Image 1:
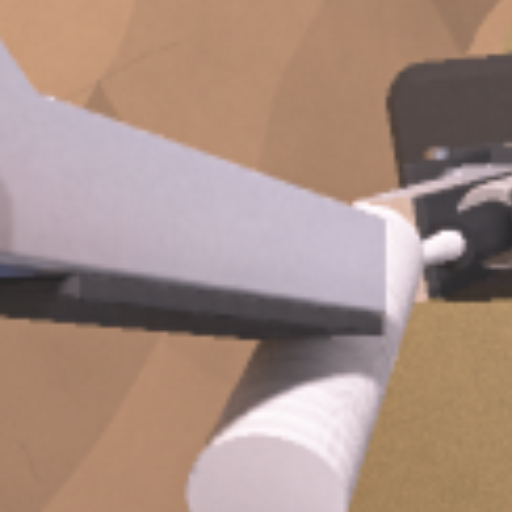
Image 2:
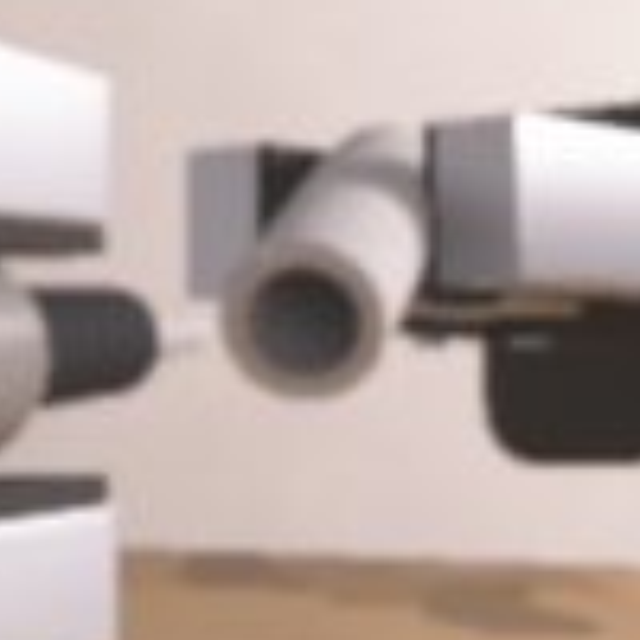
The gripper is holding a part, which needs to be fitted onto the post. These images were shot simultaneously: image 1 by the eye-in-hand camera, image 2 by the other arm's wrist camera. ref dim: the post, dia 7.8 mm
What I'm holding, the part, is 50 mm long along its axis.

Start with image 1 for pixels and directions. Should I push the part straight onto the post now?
No. Swing the part's back end 18 degrees up in the image and 9 degrees away from the camera, pivoting on its leading end. Move the part 2.2 mm down in the image and 0.8 mm away from the camera. Then guide it straight on.

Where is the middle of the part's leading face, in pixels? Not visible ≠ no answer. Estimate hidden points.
x=369, y=254

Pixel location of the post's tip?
x=414, y=258

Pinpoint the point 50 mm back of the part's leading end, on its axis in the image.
x=268, y=498

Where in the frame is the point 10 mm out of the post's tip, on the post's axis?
x=378, y=272

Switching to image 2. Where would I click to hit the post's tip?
x=196, y=332

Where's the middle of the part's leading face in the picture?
x=303, y=322

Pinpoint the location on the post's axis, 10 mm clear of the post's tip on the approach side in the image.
x=263, y=326

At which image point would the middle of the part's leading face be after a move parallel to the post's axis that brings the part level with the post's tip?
x=227, y=329

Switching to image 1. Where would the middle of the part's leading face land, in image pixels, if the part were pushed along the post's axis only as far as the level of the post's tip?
x=412, y=239
